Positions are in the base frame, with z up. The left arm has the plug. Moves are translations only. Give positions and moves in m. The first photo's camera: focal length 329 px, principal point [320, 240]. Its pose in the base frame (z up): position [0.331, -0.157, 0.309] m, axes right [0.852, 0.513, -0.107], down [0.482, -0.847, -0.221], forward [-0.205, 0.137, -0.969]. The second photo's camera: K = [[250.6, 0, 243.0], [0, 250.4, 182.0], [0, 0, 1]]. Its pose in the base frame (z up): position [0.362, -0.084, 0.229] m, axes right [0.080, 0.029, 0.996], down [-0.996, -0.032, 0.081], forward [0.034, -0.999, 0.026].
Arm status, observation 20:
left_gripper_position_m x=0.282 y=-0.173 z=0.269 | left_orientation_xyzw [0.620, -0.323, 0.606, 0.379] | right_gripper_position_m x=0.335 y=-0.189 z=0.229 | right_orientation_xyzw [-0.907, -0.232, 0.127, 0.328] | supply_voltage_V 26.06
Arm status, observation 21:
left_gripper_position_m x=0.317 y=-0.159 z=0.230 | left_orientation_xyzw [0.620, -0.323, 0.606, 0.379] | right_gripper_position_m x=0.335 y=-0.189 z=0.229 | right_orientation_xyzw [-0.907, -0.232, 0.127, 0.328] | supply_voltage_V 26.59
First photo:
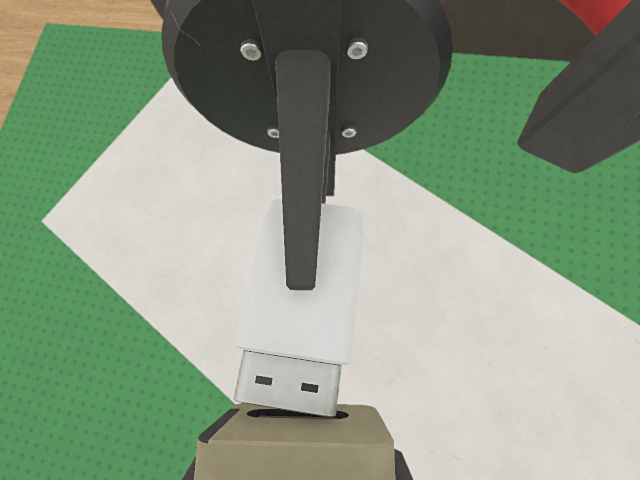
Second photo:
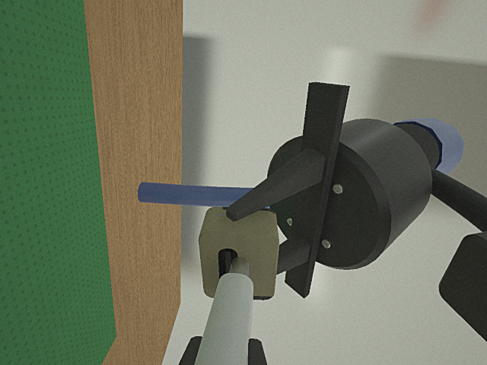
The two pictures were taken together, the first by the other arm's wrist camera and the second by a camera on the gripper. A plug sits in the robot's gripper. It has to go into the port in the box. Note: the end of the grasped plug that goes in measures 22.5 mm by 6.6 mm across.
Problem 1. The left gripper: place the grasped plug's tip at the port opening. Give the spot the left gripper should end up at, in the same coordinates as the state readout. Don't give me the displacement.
x=0.320 y=-0.160 z=0.225
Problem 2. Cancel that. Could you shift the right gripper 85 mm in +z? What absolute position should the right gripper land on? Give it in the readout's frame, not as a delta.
x=0.335 y=-0.189 z=0.314
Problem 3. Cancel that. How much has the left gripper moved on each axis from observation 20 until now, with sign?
x=0.035 y=0.014 z=-0.039
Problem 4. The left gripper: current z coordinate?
0.230
